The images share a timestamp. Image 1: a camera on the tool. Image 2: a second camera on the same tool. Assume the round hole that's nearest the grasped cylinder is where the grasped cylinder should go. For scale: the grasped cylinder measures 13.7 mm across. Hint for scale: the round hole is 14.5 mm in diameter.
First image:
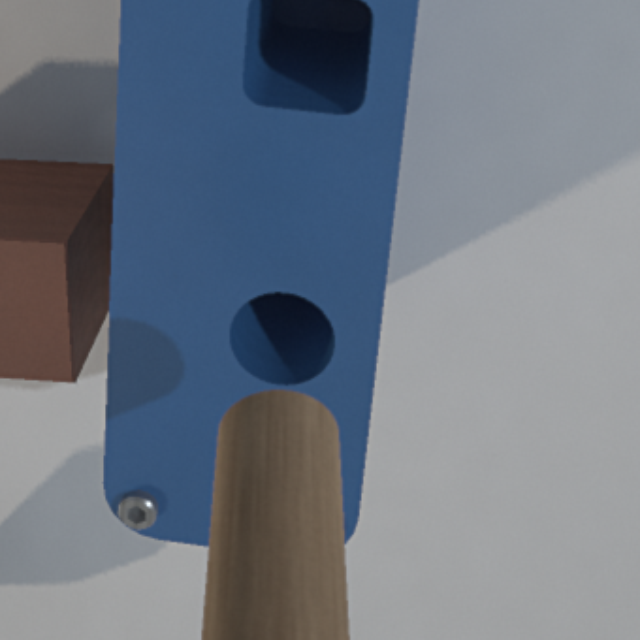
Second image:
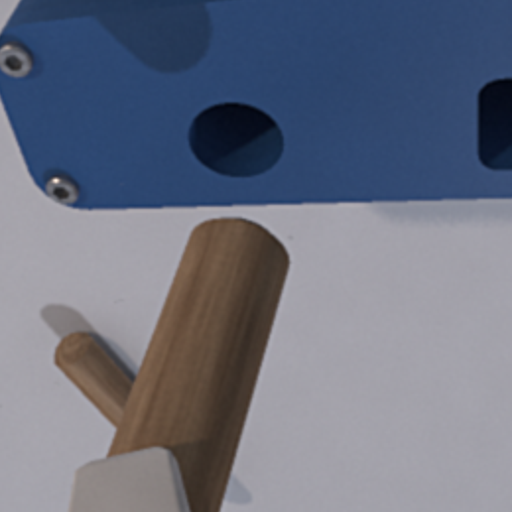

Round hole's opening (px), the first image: (282, 339)
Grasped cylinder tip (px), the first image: (278, 422)
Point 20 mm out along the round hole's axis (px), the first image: (264, 442)
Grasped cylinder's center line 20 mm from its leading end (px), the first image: (276, 586)
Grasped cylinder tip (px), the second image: (242, 241)
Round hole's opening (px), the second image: (235, 141)
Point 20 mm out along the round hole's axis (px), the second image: (215, 230)
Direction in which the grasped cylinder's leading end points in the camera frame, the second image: [0.37, -0.71, 0.59]
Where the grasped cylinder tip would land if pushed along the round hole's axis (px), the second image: (260, 147)
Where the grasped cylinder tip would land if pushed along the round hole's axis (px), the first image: (294, 317)

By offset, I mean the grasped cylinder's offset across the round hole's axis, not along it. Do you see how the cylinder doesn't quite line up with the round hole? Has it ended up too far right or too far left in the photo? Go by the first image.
It's ended up too far right.

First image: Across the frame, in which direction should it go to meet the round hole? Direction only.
left

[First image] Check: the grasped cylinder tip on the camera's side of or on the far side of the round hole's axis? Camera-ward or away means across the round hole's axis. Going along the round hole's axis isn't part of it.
Camera's side

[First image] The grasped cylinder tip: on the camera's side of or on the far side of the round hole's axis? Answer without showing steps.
Camera's side

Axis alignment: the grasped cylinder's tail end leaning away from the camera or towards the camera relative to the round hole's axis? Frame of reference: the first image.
Away

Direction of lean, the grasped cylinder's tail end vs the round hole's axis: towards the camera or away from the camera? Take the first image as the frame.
Away

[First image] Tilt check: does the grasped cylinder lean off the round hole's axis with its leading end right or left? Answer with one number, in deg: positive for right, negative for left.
-6.3

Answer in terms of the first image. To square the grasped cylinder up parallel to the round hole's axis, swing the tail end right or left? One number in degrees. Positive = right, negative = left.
-6.3

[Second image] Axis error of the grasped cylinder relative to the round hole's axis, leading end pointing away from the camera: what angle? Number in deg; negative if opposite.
-8.1

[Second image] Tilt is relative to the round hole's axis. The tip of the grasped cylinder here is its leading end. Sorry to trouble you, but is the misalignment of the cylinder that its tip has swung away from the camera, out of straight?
No
